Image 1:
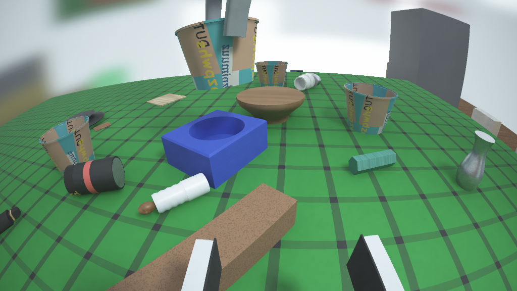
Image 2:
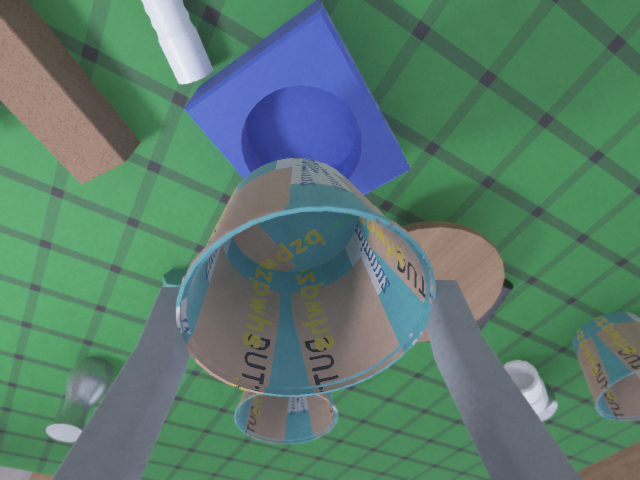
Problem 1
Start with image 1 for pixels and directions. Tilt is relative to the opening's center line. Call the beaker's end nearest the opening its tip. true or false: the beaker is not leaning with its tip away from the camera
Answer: true

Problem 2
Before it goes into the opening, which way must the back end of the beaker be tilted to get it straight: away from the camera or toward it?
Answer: The back end must be tilted 5.5° toward the camera.

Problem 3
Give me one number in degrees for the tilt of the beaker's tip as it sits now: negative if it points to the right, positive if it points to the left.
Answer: -3.3°

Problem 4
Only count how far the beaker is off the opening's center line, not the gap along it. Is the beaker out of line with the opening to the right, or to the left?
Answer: right

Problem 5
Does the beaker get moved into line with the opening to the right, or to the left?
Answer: left

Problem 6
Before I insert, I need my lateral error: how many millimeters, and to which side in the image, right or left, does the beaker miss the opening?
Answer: 12.7 mm, right
